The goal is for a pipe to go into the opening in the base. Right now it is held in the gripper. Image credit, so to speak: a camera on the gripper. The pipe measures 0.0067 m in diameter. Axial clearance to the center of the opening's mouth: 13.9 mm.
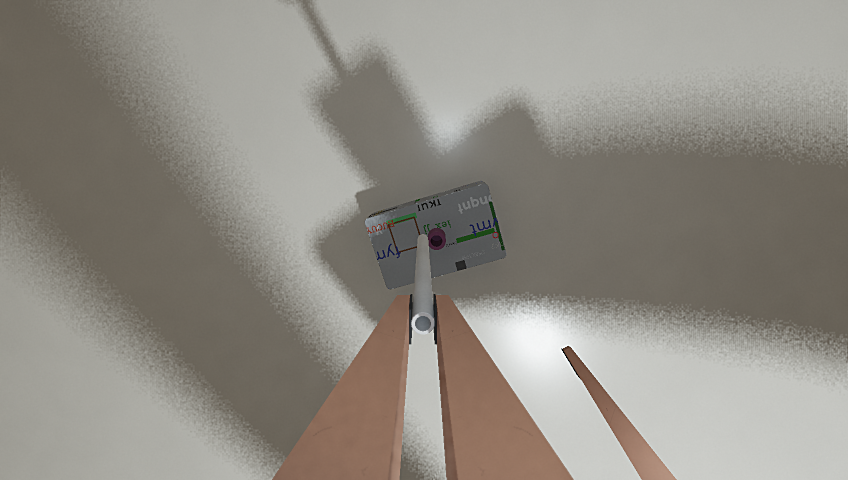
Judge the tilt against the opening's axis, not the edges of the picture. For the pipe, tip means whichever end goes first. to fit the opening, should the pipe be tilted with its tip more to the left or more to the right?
right
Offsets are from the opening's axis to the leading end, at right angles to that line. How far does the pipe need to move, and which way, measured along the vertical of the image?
4 mm toward the bottom
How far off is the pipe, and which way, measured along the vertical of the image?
4 mm toward the top
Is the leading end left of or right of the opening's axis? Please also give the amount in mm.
8 mm left
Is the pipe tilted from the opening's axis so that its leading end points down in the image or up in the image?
down
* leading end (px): (422, 239)
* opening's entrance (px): (436, 241)
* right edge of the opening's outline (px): (442, 241)
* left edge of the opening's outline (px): (430, 240)
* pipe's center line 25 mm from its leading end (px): (422, 246)
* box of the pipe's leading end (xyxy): [417, 234, 428, 244]
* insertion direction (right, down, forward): [0.04, -0.22, 0.97]
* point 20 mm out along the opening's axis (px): (436, 248)
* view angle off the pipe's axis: 10 deg
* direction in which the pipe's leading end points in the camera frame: [0.00, -0.16, 0.99]
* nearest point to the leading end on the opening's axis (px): (436, 246)
